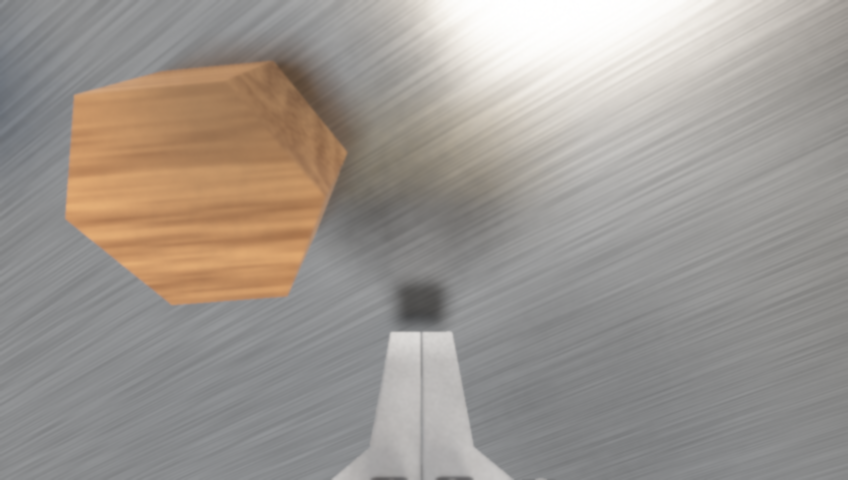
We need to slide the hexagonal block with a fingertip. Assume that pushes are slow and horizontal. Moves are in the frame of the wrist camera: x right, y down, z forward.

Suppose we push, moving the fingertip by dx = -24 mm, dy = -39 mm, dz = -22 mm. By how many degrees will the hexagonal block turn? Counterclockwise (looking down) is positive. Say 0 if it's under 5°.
21

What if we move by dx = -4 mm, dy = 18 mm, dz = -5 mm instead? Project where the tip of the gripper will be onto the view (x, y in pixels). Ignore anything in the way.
(404, 434)

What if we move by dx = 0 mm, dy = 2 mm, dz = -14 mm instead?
(420, 379)

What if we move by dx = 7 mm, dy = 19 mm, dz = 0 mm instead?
(448, 426)

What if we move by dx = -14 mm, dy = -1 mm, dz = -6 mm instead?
(366, 358)

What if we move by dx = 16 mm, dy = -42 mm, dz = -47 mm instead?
(522, 165)
